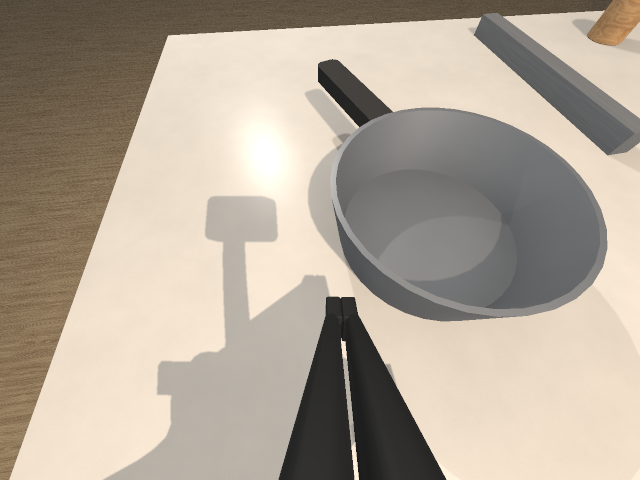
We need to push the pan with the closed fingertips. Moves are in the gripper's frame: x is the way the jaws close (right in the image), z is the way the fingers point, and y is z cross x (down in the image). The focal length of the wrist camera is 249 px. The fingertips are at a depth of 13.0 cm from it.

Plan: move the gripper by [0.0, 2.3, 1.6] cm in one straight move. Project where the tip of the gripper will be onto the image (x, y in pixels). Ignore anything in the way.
[336, 319]

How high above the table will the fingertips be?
1.3 cm

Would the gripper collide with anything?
No

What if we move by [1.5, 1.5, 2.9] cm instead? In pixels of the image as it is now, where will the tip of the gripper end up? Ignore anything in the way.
[359, 297]

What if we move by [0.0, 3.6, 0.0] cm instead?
[337, 357]

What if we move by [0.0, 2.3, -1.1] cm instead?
[339, 356]

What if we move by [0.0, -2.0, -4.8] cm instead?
[352, 358]
